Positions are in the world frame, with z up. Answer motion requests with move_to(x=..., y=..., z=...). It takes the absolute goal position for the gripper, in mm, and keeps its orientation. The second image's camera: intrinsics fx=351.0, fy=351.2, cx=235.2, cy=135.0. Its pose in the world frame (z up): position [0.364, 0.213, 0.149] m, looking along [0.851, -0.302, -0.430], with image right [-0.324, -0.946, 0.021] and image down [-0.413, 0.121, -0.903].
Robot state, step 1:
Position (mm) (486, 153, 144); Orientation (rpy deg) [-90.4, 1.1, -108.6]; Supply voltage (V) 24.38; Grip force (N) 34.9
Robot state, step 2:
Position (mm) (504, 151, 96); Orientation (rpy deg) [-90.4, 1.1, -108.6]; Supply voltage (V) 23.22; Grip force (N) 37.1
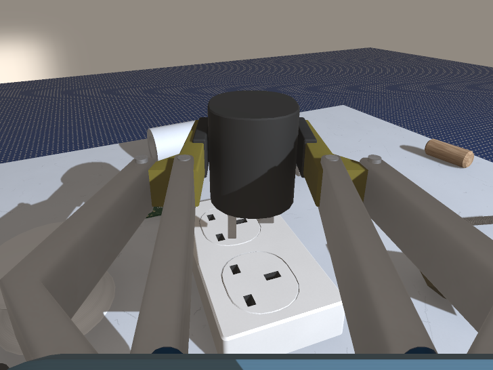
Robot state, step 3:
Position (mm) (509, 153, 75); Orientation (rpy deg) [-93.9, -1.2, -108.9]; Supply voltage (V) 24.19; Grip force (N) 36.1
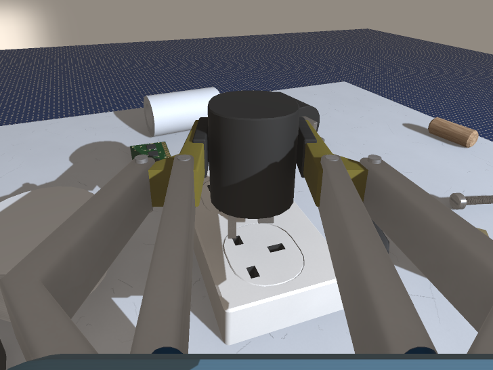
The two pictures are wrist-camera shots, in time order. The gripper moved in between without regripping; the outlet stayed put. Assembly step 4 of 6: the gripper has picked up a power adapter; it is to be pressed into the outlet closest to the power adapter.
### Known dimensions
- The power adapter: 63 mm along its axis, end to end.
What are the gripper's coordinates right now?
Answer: (509, 153, 75)
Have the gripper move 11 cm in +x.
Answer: move_to(x=619, y=153, z=75)
